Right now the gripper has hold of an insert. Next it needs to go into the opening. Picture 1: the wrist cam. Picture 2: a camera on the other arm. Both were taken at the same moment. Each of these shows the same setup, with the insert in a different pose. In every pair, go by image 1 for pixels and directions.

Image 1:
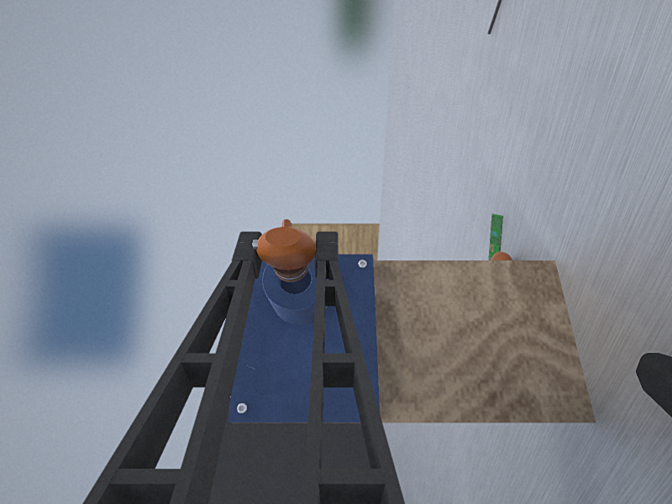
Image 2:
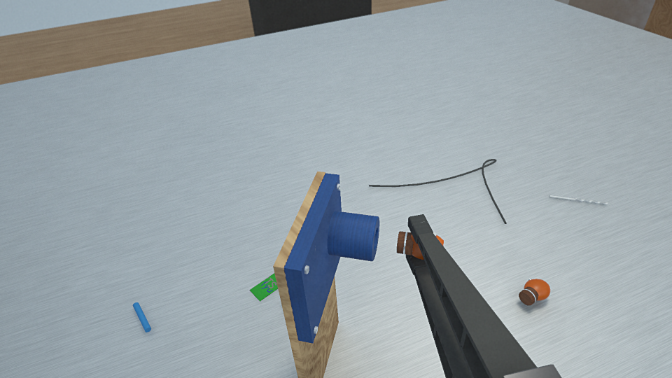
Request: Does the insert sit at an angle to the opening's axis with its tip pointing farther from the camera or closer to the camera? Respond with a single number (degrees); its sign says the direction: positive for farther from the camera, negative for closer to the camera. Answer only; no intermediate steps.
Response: 0
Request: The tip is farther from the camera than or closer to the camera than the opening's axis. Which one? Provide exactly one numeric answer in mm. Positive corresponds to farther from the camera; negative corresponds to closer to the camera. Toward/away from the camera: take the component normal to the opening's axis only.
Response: 0.0
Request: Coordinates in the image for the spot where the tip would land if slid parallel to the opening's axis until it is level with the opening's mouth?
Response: (295, 278)
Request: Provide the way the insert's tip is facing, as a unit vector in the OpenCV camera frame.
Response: [0.00, 0.40, 0.92]
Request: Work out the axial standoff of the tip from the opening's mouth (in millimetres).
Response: 13.3 mm

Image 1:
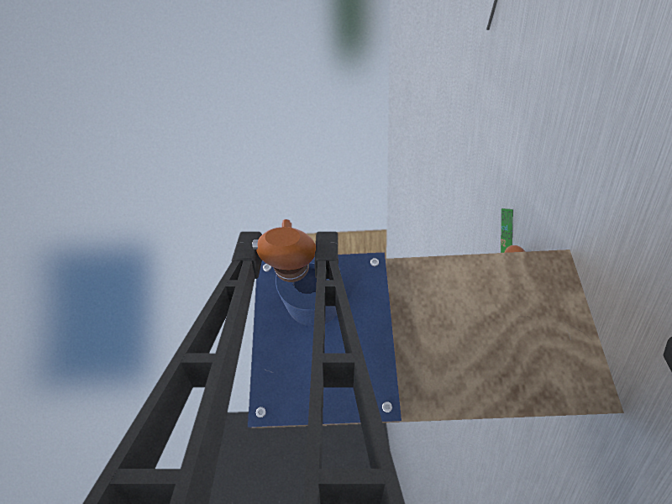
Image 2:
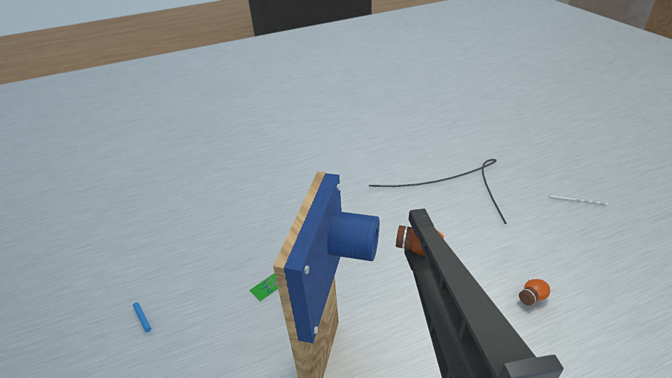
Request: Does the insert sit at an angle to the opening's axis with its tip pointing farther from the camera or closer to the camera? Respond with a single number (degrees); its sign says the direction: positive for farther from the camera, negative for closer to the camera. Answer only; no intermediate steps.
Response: 2
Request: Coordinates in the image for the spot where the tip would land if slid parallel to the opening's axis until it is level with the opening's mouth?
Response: (296, 278)
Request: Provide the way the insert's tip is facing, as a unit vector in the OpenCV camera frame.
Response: [0.01, 0.40, 0.92]
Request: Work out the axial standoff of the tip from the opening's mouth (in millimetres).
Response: 12.9 mm
